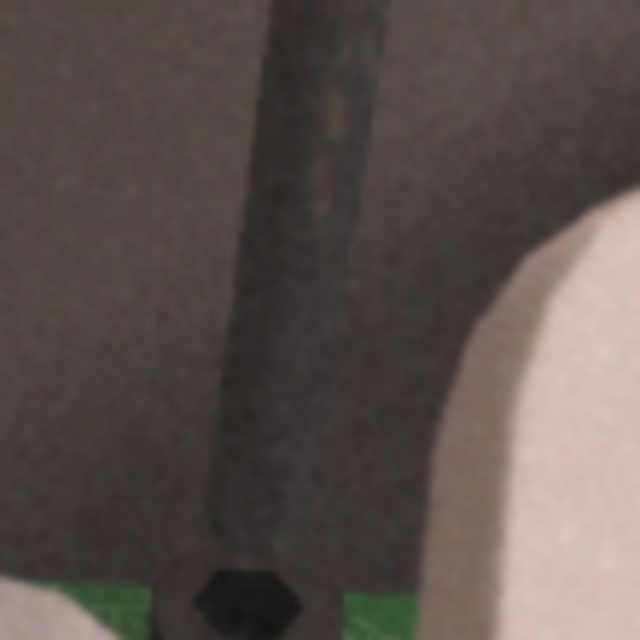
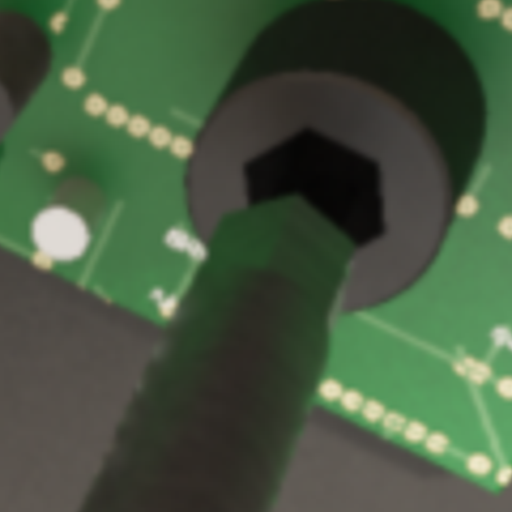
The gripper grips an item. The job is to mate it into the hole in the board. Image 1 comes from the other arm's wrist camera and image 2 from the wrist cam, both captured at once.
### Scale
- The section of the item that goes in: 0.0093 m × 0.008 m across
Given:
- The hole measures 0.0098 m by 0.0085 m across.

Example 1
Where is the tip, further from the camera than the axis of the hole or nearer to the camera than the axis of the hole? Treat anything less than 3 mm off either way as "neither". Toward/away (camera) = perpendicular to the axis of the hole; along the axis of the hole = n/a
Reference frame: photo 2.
neither
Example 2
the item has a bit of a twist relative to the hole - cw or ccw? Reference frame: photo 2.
cw
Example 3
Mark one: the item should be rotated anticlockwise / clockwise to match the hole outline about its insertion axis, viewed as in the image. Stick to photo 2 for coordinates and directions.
anticlockwise
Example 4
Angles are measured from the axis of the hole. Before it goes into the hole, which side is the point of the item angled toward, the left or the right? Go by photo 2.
It's angled toward the left.
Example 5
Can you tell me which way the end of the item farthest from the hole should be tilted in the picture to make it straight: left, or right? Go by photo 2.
Left
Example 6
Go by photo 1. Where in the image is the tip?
[255, 529]
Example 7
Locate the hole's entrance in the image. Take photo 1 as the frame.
[248, 604]
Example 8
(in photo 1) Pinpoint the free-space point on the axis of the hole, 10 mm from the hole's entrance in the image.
[258, 510]
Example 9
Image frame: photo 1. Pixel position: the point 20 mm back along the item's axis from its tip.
[283, 329]
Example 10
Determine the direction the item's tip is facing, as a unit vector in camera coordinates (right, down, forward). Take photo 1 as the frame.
[-0.11, 0.92, 0.38]
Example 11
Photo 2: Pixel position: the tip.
[283, 259]
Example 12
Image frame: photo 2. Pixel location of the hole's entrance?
[314, 199]
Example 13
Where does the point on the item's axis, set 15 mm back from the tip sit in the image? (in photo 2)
[231, 382]
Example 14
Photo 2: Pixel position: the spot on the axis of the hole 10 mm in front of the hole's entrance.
[275, 275]
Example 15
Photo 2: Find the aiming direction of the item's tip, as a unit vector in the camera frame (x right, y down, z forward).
[0.34, -0.56, 0.75]
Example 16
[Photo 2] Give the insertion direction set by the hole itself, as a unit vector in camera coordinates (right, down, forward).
[0.38, -0.57, 0.73]
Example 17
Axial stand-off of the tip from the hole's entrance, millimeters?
8.0 mm
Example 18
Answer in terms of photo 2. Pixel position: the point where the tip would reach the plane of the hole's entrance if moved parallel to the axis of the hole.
[313, 198]
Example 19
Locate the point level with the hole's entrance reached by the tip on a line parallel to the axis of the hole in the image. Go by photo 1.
[247, 603]
